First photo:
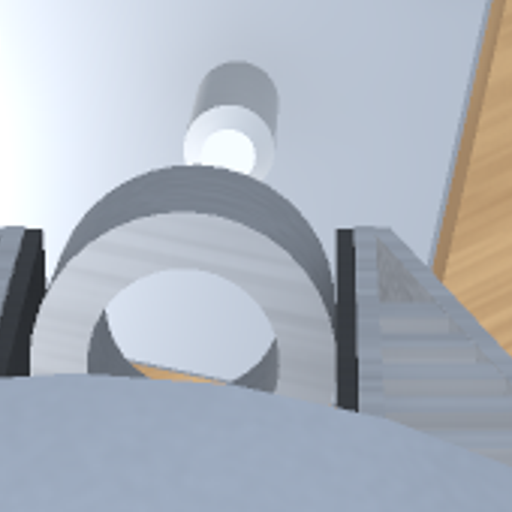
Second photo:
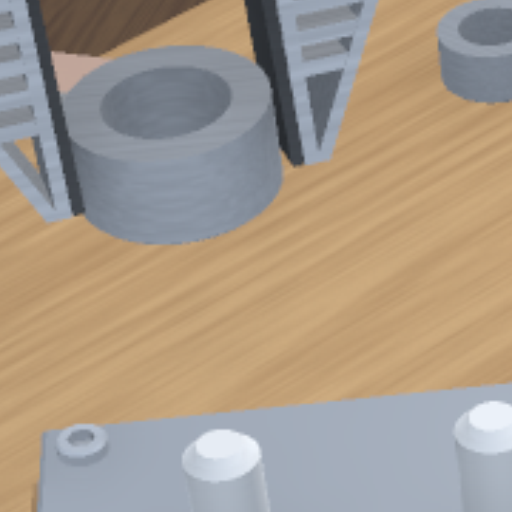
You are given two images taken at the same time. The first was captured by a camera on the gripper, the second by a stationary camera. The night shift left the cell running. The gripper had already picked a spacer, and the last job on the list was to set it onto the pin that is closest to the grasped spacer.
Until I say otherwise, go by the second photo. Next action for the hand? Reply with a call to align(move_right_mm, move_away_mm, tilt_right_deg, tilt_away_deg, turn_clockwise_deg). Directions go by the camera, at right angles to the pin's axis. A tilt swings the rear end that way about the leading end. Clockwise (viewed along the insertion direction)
align(-0.7, 0.1, 0, 0, 0)
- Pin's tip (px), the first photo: (228, 156)
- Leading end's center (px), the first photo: (194, 302)
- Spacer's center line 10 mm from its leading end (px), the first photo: (183, 361)
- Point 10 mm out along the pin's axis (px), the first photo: (222, 192)
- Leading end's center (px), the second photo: (180, 186)
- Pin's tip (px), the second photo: (218, 443)
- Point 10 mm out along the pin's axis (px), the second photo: (206, 373)
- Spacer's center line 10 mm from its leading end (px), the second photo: (166, 105)
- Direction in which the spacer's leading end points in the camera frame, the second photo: [0.07, 0.72, 0.69]
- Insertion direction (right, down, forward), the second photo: [0.07, 0.73, 0.68]
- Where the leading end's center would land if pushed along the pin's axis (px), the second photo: (225, 443)
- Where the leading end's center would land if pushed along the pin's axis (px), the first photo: (220, 153)
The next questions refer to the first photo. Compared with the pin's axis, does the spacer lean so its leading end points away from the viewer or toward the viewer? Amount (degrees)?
0 deg
